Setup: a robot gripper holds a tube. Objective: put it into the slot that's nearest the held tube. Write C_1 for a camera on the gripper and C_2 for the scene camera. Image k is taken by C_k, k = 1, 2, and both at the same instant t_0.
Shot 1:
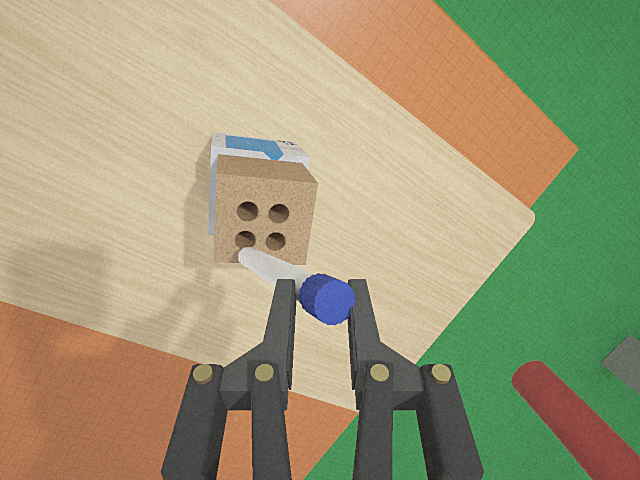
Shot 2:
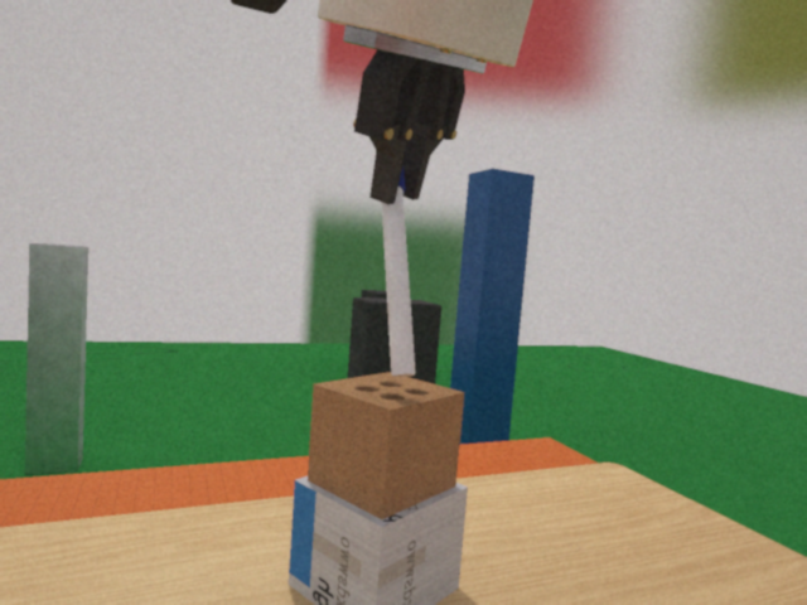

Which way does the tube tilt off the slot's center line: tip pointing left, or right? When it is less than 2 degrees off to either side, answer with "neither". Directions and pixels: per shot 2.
right

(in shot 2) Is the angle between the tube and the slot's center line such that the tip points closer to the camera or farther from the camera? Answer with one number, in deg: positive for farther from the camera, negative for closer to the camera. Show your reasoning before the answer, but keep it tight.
If it were straight, the tube would be seen about 78° from end-on
It's seen about 98° from end-on
Its tail end leans 98 - 78 = 20° farther from the camera, so its tip points closer to the camera
Answer: -20

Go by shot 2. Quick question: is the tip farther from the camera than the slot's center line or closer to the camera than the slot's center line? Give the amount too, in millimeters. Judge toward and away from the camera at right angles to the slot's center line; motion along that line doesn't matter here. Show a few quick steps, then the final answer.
Shot 2: tip at (403, 375), slot at (393, 396)
Shot 1: tip at (247, 256), slot at (245, 240)
Let g be the gap along the axis, d the offset away from shot 2's camera, and s the offset to the right in shot 2
s ≈ 3.9 mm
In shot 2 it looks 9.6 mm out along the axis: 0.97 g + 0.25 d = 9.6
In shot 1 it looks 0.2 mm across the axis (right is positive): 0.86 d + 0.51 s = 0.2
Solving: g = 10.4 mm, d = -2.1 mm
Answer: 2.1 mm closer

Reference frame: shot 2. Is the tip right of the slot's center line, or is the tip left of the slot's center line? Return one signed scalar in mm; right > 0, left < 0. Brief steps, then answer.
Tip at (403, 375), slot at (393, 396)
Gap along the axis ≈ 10.5 mm
Pushed straight in, it lands at (401, 398)
Its miss has a component of 8.7 px right
Scale that way ≈ 2.21 px/mm
Offset = 8.7 / 2.21 = 3.9 mm
Answer: +3.9
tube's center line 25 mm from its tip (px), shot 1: (260, 263)
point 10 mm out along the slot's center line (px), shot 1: (246, 248)
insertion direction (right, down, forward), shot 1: [-0.22, -0.43, 0.88]
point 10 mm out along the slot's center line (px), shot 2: (394, 374)
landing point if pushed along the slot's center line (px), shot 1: (246, 248)
